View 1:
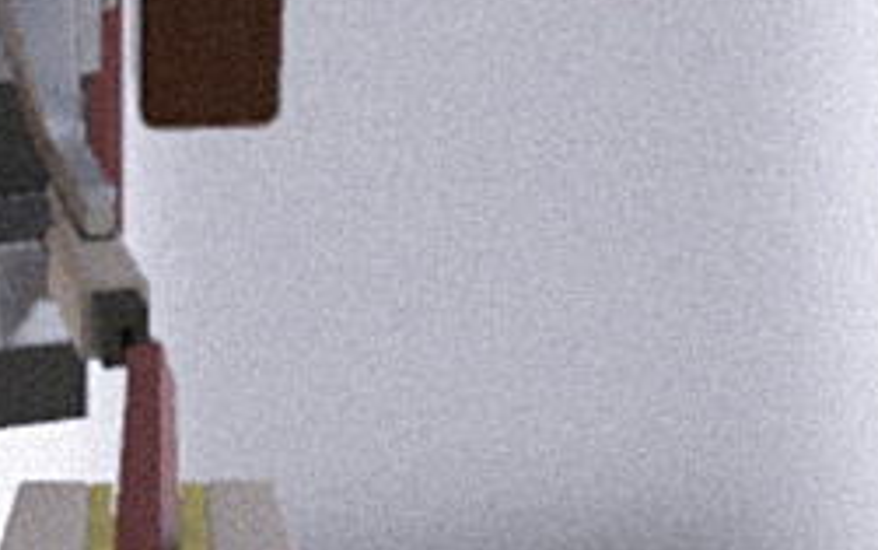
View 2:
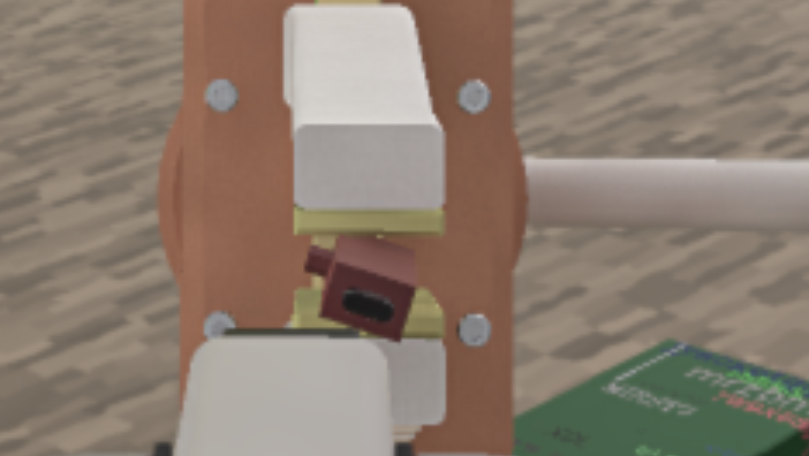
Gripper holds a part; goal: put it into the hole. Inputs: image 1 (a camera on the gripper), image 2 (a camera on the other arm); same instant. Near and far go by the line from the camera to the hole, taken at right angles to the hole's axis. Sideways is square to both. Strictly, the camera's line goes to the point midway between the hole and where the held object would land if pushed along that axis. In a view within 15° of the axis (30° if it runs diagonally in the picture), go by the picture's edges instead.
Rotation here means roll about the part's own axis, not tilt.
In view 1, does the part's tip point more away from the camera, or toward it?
away

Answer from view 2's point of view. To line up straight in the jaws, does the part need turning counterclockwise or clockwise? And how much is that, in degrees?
counterclockwise, 18°

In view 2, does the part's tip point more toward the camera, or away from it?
toward
